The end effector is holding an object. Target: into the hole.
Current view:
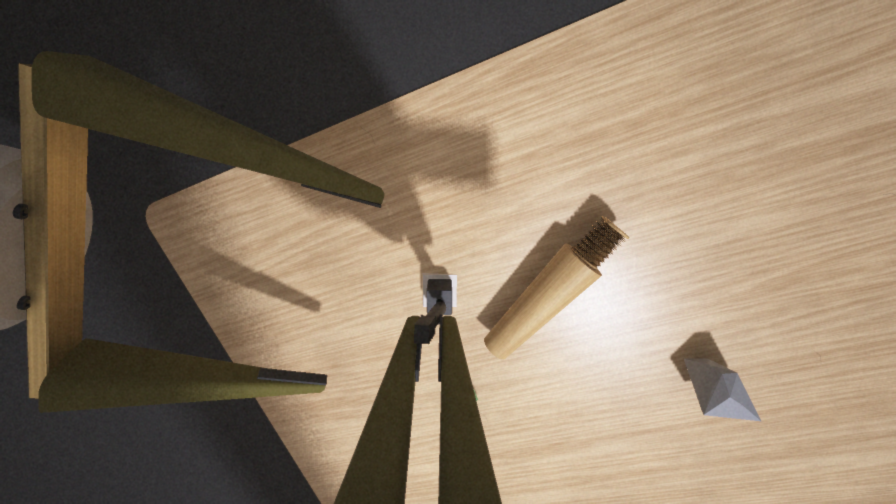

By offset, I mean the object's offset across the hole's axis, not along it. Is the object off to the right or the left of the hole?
It's off to the right.
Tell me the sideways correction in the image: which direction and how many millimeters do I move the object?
Left, 2 mm
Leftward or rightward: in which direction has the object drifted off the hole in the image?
Rightward
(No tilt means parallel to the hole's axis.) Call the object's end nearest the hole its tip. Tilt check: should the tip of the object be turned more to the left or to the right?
left
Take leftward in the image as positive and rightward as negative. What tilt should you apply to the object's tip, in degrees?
8°
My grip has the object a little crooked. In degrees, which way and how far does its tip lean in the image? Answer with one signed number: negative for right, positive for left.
-8°
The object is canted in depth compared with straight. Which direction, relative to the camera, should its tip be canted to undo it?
Toward the camera
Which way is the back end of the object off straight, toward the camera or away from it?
Toward the camera, by 16°.
